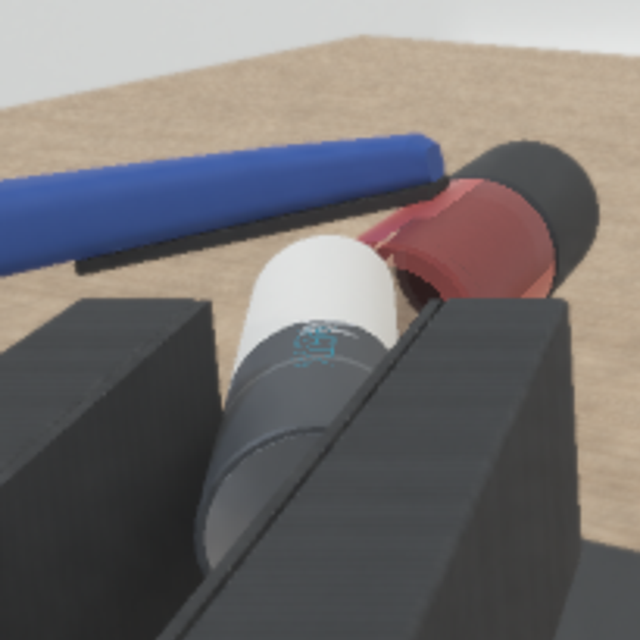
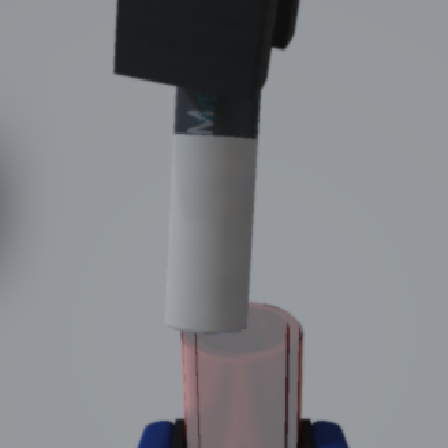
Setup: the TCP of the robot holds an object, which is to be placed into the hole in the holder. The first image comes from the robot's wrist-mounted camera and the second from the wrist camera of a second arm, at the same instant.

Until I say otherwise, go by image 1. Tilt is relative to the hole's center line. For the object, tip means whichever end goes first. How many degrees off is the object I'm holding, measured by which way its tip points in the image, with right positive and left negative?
-21°
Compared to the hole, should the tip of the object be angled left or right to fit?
Right.
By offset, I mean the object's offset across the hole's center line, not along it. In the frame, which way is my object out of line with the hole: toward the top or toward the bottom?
top
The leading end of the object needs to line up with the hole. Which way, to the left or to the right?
right
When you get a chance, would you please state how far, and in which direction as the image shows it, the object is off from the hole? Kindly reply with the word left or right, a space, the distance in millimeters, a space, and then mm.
left 3.7 mm
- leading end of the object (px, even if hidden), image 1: x=323, y=300
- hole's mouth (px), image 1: x=379, y=341
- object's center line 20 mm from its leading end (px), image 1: x=317, y=379
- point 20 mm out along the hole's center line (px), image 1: x=270, y=437
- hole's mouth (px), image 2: x=242, y=329
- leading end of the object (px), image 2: x=205, y=327
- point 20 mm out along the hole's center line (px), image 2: x=240, y=186
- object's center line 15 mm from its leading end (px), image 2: x=212, y=210
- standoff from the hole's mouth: 1.8 mm
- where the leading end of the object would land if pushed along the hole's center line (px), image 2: x=206, y=339
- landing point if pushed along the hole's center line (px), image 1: x=333, y=293
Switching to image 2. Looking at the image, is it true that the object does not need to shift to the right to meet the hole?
No
